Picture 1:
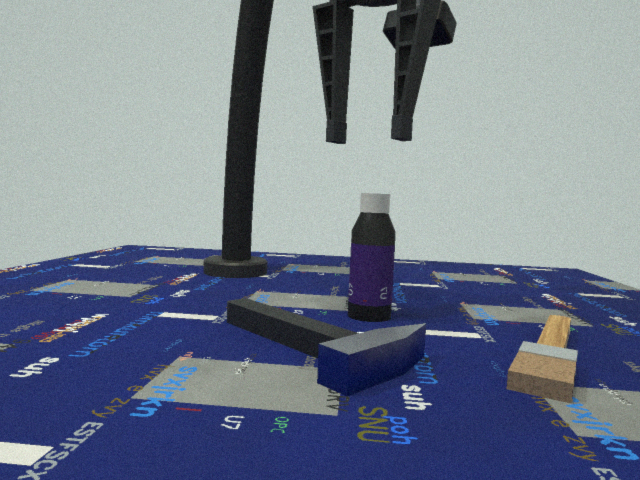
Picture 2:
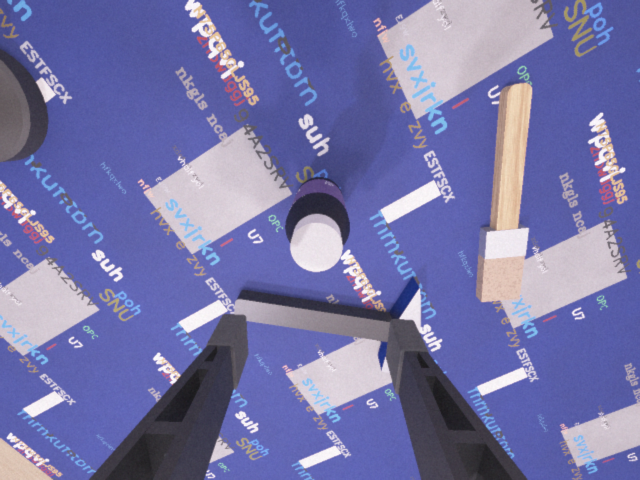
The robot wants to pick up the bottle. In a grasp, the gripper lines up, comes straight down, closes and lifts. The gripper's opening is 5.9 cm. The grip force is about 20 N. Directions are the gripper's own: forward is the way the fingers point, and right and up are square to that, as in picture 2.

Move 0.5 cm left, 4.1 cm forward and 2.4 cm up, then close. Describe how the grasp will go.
The fingers miss it, and close on air.

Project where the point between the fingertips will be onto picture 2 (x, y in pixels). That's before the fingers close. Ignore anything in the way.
(310, 249)

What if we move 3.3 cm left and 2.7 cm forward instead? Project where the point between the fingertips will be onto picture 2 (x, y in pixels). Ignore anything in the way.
(254, 301)

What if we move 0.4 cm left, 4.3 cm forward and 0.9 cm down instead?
(310, 302)

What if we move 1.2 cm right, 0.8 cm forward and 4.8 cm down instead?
(340, 409)

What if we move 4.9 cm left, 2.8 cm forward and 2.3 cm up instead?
(218, 258)

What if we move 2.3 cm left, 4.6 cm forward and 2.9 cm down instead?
(278, 329)

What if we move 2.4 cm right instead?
(374, 339)

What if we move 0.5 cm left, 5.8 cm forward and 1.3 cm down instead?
(310, 296)

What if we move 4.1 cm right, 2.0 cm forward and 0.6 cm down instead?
(402, 325)
